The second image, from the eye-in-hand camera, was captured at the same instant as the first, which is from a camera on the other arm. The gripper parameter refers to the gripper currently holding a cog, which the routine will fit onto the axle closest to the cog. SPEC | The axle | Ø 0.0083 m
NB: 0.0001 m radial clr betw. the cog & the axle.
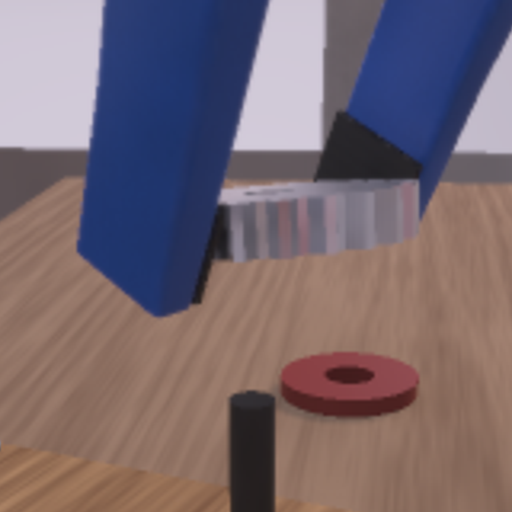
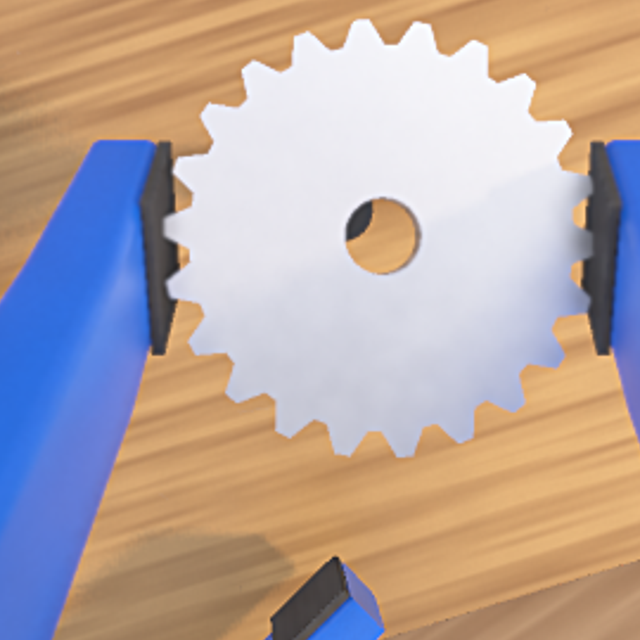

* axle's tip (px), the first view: (251, 399)
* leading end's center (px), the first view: (271, 243)
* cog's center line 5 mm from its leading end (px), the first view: (269, 211)
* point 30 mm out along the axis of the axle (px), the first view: (251, 221)
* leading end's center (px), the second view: (378, 236)
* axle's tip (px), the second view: (341, 210)
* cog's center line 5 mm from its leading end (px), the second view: (381, 236)
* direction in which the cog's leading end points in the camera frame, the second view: [-0.06, 0.09, 0.99]
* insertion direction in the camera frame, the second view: [0.00, -0.05, 1.00]
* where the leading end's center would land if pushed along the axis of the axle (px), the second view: (378, 210)
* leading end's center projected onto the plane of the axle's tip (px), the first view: (270, 391)
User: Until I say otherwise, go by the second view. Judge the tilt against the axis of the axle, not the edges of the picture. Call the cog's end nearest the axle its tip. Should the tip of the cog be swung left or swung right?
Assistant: It should be swung right.
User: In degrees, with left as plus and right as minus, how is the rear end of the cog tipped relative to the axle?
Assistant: -3°
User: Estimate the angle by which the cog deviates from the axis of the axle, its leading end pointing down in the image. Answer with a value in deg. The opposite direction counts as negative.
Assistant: +8
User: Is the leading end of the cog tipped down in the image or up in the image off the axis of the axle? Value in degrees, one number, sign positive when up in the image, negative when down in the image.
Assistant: -8
